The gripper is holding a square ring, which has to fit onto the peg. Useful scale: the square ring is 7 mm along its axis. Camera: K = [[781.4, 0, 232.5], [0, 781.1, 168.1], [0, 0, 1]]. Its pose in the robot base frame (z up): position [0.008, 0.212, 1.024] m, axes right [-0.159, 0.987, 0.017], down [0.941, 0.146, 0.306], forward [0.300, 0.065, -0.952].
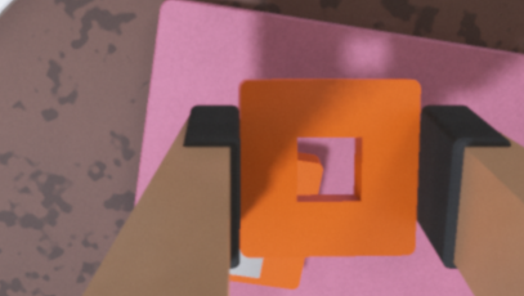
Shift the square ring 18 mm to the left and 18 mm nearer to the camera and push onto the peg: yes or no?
No. That move goes the wrong way. Tilt the square ring's rear end 3.3° to the left and 8.6° further from the camera, pivoting on its leading end. Turn it 9.1° clockwise, as seen from its rear end. Shift the square ring 18 mm to the left and 18 mm further from the camera. Then slide it straight on.

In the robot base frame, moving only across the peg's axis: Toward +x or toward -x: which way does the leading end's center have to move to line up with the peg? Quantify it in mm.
+x, 23 mm

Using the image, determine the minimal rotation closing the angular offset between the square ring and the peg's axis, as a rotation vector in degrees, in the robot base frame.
[0, 9, 0]

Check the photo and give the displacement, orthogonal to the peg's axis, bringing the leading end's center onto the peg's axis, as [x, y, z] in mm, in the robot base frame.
[23.0, -9.8, 0.0]

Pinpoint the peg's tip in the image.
x=246, y=262

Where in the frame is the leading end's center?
x=323, y=164

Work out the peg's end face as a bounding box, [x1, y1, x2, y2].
[228, 245, 264, 278]

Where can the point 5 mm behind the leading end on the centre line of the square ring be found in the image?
x=327, y=168

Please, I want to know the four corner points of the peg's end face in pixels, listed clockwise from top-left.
x=233, y=245, x=264, y=249, x=259, y=278, x=228, y=273

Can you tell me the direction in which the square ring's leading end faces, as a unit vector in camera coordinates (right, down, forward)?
[-0.04, -0.15, 0.99]

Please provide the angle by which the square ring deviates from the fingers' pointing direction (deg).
9.6°
